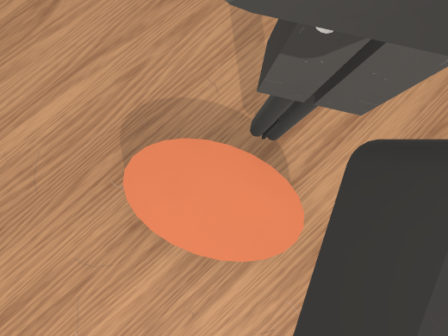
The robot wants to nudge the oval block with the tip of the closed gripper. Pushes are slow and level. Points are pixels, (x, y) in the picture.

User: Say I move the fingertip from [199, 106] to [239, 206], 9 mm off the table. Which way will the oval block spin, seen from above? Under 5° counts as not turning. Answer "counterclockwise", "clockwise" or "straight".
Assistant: clockwise
